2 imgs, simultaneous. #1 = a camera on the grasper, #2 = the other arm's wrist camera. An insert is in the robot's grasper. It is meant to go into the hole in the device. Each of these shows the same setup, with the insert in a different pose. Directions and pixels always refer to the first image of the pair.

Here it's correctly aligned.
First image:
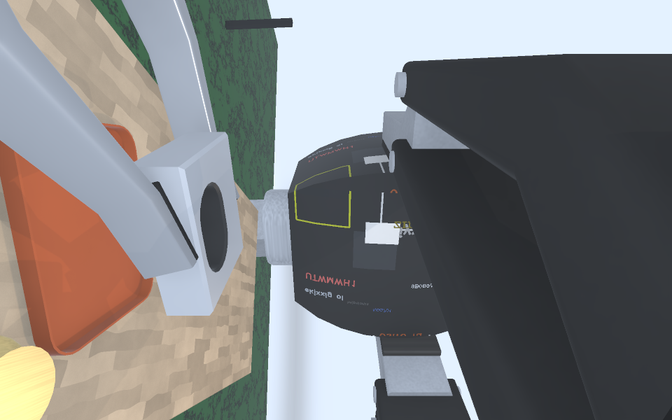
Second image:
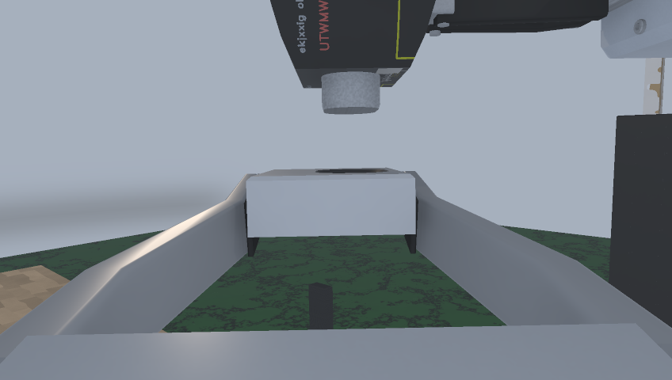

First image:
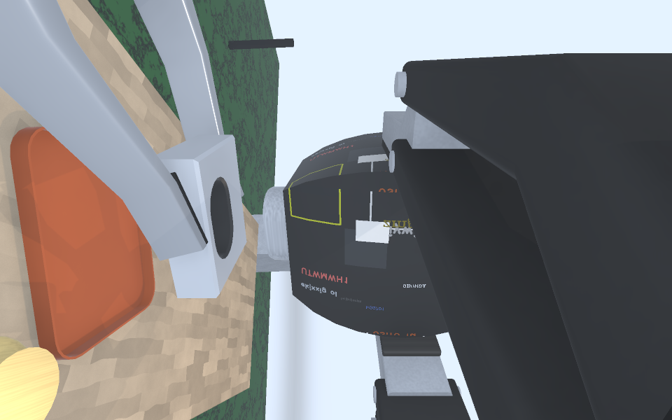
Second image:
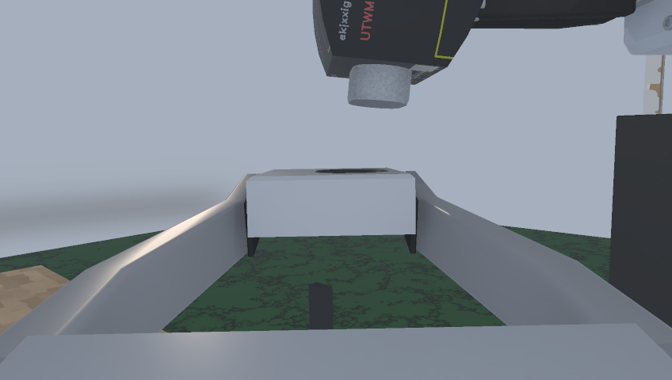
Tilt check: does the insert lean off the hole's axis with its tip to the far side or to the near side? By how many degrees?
Far side, 5.7 deg

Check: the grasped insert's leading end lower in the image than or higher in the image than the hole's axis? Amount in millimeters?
Lower, 1.9 mm

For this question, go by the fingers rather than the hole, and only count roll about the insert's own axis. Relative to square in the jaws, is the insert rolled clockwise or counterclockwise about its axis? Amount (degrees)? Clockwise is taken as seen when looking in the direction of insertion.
Counterclockwise, 0.1 deg

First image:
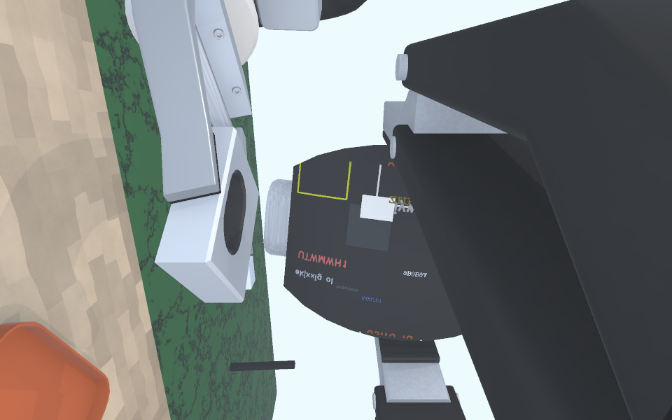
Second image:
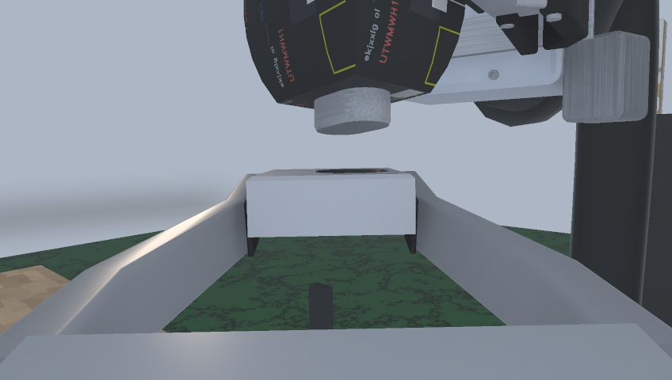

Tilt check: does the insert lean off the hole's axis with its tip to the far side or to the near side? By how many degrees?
Far side, 4.0 deg

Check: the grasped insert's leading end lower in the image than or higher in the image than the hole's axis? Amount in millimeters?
Lower, 1.8 mm

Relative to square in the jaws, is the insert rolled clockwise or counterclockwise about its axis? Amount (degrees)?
Clockwise, 17.4 deg

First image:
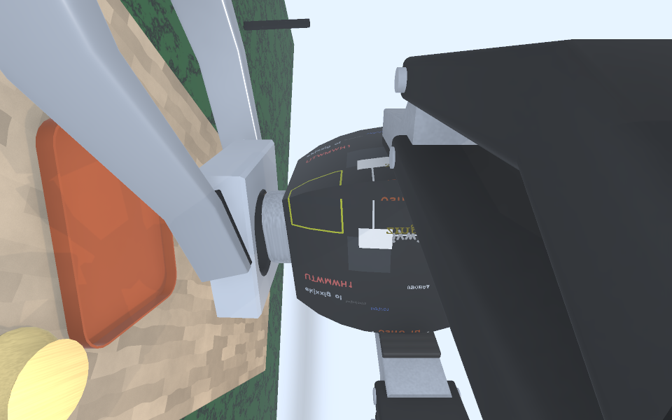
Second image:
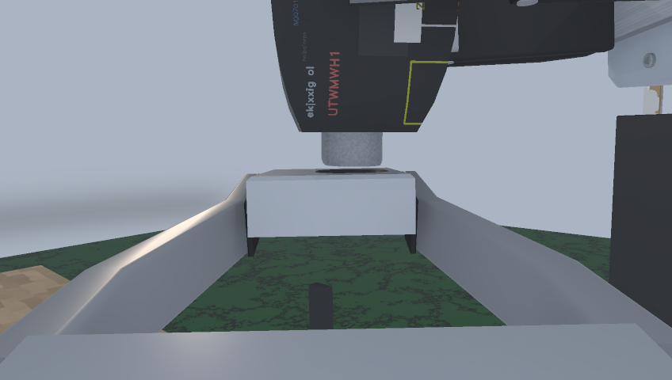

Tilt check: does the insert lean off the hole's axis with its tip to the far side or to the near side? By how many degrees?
Far side, 2.2 deg

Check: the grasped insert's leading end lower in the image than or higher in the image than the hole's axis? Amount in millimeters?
Higher, 2.1 mm

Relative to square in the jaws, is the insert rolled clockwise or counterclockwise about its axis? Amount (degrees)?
Counterclockwise, 4.9 deg

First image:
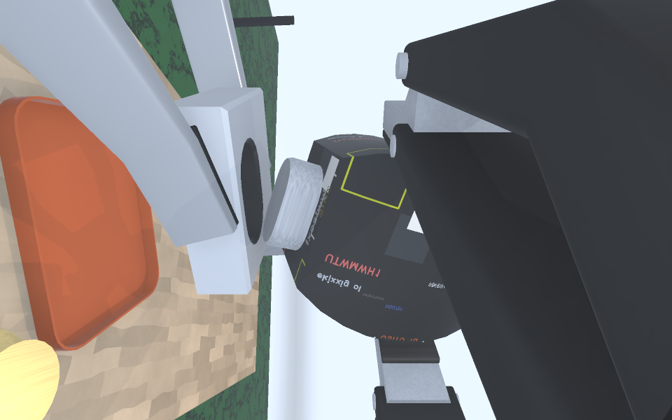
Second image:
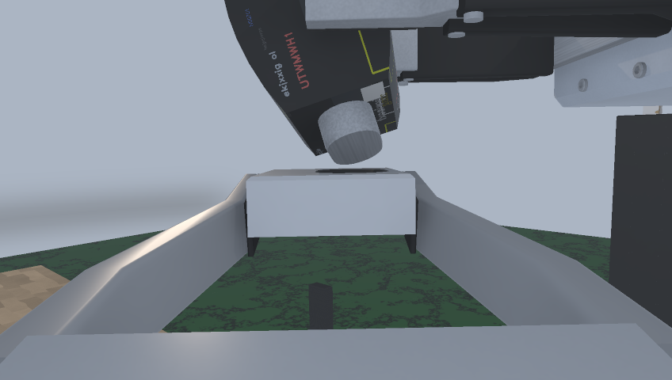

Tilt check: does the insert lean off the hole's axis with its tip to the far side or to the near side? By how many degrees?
Near side, 22.6 deg

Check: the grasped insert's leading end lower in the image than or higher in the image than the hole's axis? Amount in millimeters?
Lower, 2.4 mm

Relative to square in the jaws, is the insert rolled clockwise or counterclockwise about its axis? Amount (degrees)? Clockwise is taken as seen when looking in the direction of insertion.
Clockwise, 5.5 deg
